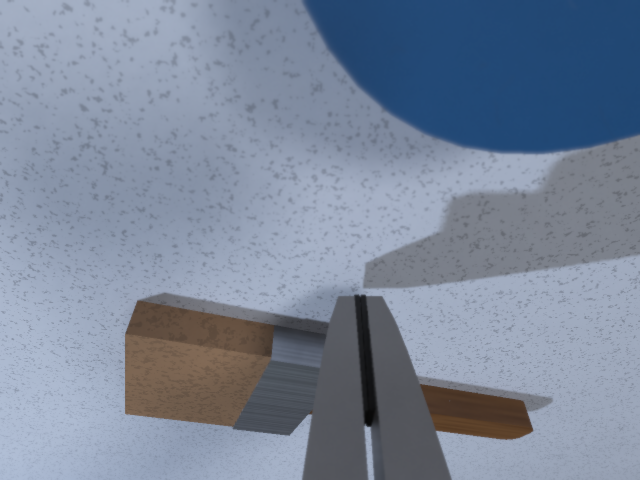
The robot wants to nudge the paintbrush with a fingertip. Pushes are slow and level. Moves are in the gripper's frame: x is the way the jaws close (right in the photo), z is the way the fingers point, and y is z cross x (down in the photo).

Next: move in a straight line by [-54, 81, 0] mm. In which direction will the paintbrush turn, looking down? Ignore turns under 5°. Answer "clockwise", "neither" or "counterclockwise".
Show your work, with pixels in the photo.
The push goes from [358, 305] to [222, 410].
In the photo, it goes mostly left.
The center of mass is at [296, 389].
The push's line passes above the center of mass.
Pushing left, above the center of mass, turns it counterclockwise.
Answer: counterclockwise

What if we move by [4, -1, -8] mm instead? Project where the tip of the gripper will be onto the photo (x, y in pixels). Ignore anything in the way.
[376, 325]
